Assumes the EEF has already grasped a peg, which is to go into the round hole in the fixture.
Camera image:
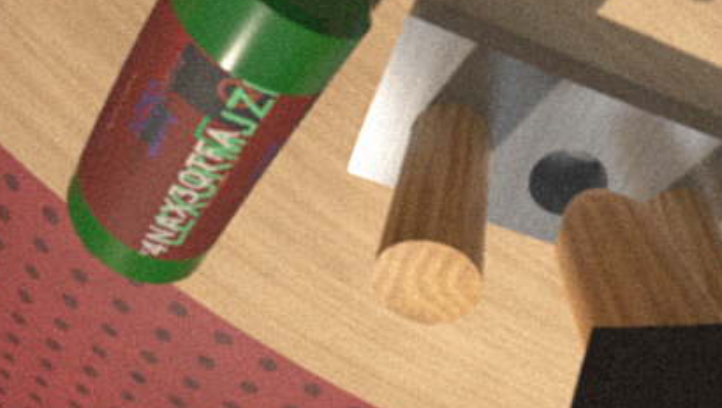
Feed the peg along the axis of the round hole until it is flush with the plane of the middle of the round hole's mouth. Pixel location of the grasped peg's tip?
[581, 130]
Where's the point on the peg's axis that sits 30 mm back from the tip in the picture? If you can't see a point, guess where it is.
[640, 312]
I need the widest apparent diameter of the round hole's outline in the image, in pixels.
80 px
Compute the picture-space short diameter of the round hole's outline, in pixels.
67 px
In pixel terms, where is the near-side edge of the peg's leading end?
[592, 189]
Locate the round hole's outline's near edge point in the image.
[562, 149]
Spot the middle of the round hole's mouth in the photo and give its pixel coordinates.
[568, 183]
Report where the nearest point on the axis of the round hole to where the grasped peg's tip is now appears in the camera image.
[581, 280]
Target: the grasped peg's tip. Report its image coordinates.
[597, 220]
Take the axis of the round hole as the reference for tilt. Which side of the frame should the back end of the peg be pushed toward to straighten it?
Left
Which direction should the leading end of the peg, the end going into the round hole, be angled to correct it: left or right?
right
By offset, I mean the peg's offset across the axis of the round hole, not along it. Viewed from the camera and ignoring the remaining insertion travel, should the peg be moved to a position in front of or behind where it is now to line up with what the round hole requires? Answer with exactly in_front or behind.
behind
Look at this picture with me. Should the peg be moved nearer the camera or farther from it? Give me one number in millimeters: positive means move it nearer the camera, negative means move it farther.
-12.7 mm
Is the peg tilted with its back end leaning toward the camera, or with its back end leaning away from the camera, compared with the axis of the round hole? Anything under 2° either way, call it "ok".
Toward
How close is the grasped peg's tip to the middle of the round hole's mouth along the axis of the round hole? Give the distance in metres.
0.0327 m
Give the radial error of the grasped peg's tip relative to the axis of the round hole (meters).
0.0135 m
